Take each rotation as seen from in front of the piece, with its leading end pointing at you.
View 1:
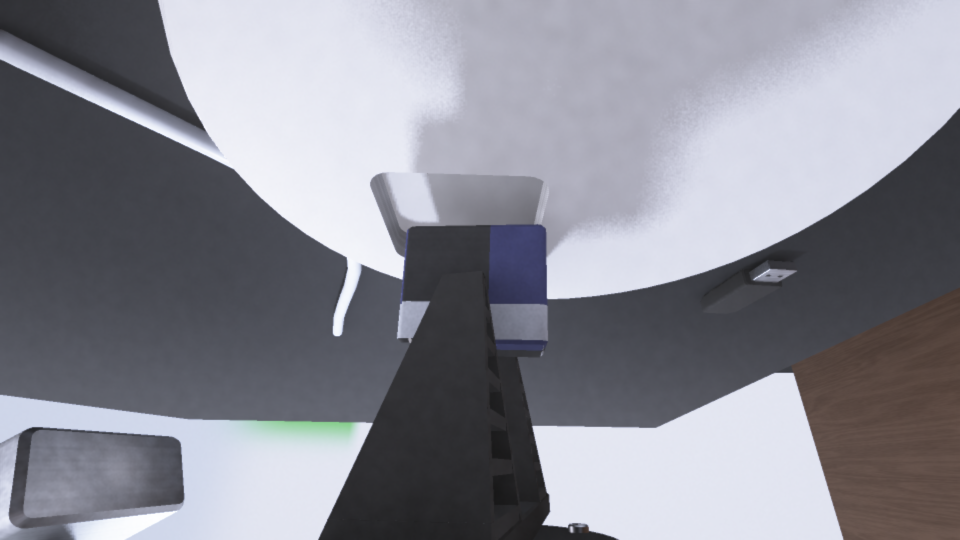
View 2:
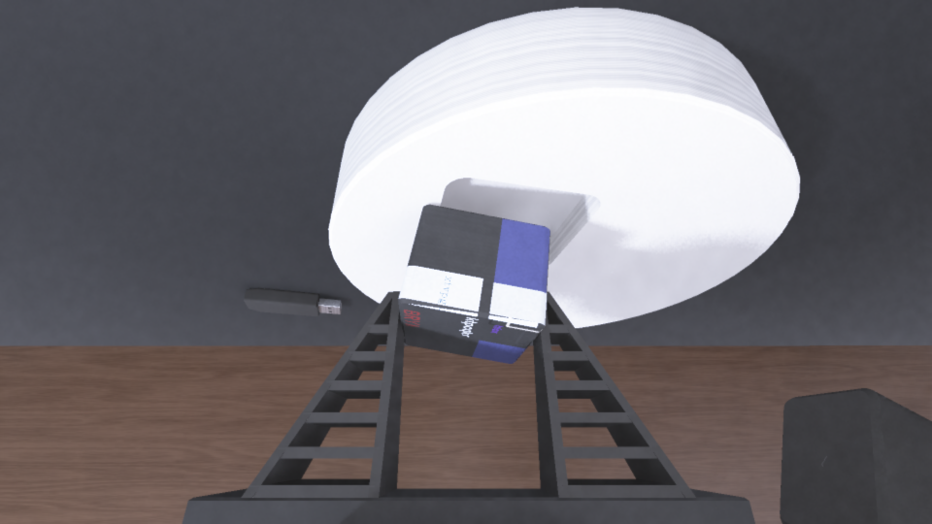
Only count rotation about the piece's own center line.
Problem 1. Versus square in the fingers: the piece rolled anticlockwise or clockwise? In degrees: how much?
6° anticlockwise
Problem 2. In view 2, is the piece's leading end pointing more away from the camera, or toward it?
away
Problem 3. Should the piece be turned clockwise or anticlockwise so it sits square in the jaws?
clockwise
